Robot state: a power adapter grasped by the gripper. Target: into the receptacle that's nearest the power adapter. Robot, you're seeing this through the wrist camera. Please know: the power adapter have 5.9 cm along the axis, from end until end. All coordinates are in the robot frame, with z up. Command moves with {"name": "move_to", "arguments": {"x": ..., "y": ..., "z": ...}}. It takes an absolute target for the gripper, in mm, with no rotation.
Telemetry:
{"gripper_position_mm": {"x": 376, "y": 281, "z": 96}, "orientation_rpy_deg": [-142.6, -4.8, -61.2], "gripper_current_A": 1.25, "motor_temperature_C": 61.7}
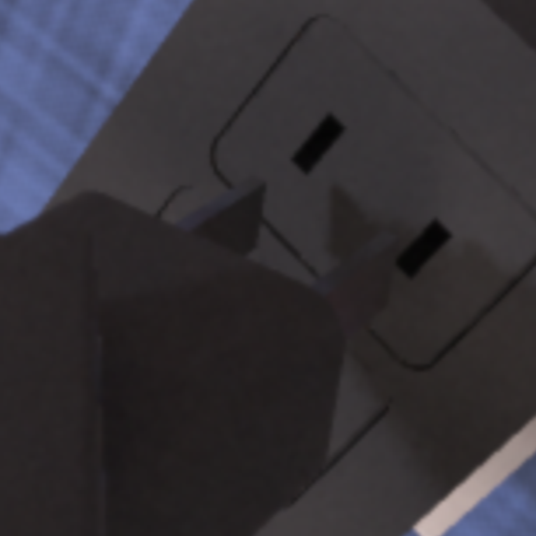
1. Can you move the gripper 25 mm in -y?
{"name": "move_to", "arguments": {"x": 376, "y": 256, "z": 96}}
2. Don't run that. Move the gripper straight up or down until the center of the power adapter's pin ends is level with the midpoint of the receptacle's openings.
{"name": "move_to", "arguments": {"x": 376, "y": 281, "z": 88}}
